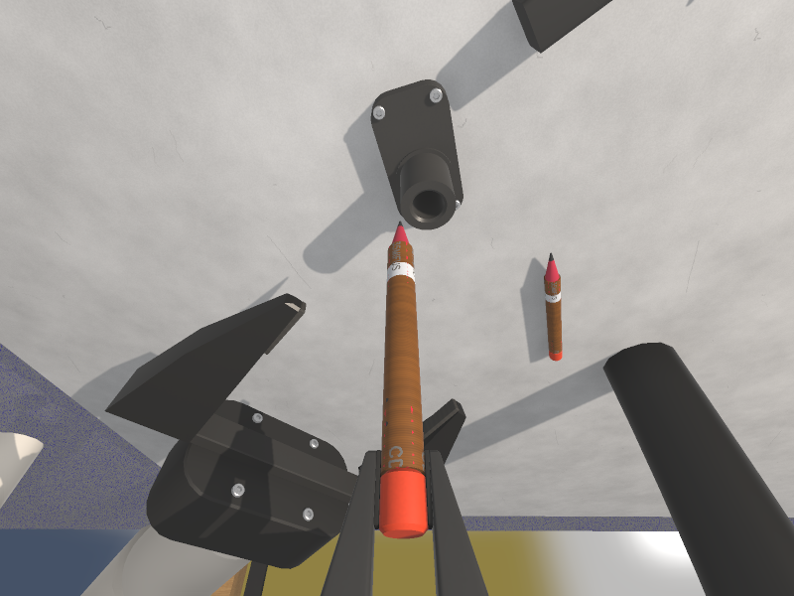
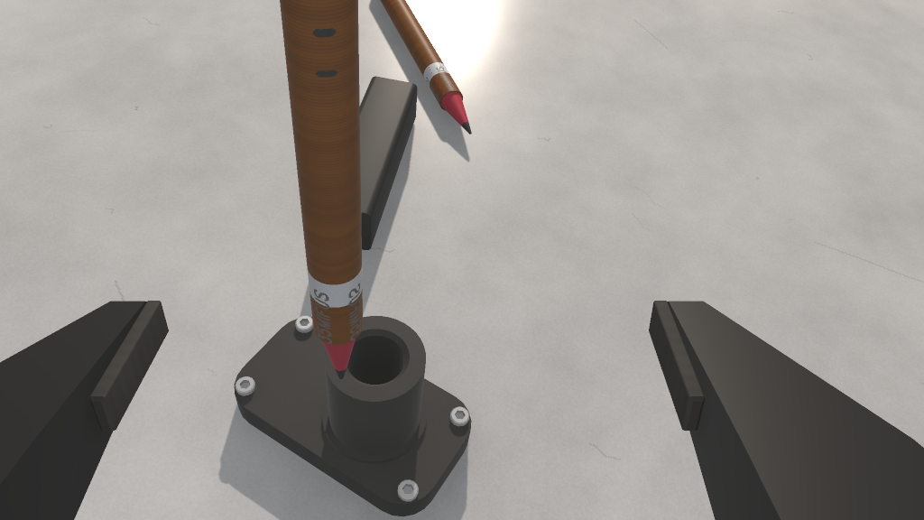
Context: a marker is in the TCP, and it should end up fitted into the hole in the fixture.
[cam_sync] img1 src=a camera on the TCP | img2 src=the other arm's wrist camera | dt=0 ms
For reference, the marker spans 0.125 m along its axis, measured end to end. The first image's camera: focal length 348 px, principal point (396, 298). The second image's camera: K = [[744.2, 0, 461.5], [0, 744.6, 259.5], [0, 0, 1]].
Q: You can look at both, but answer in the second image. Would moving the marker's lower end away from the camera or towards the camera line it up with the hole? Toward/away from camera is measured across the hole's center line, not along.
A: away
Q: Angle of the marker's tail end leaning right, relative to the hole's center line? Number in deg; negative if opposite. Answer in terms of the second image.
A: 0
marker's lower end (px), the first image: (400, 222)
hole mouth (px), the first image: (428, 206)
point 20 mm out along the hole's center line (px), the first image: (431, 230)
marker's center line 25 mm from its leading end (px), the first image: (400, 254)
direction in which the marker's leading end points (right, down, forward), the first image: [0.00, -0.71, 0.71]
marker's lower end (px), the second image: (341, 377)
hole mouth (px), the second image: (375, 356)
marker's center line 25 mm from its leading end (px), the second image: (337, 318)
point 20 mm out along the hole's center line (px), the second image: (375, 312)
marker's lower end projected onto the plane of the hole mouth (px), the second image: (342, 394)
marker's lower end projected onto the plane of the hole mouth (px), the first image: (400, 212)
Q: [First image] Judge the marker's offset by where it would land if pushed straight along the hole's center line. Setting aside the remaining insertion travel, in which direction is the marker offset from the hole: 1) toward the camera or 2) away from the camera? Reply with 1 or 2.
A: 2
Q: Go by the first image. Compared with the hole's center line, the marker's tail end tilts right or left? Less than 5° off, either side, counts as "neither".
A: neither
